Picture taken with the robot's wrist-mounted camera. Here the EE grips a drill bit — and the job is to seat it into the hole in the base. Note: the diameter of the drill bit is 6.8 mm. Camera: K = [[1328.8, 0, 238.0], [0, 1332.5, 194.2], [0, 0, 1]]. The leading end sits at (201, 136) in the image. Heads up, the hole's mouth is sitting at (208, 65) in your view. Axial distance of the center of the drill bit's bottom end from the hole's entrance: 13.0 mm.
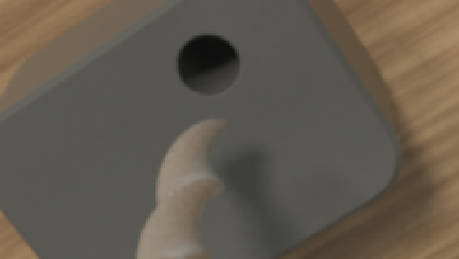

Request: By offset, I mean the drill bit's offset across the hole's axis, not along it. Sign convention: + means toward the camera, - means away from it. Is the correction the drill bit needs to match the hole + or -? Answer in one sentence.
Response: The correction is +.

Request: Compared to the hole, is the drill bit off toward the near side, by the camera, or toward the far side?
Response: Toward the far side, 4.2 mm.

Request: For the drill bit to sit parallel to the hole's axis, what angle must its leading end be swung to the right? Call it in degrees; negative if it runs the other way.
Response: -2

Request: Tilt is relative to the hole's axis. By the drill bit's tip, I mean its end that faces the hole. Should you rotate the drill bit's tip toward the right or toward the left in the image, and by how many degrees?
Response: Toward the left, 2°

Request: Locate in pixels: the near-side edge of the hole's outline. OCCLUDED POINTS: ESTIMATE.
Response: (213, 35)

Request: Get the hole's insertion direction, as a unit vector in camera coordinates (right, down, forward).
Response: [0.02, -0.37, 0.93]

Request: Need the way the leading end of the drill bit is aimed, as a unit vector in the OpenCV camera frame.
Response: [0.05, -0.38, 0.92]

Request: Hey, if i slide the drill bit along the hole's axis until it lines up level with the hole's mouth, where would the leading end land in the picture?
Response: (207, 100)

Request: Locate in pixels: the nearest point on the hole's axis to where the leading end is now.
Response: (203, 100)
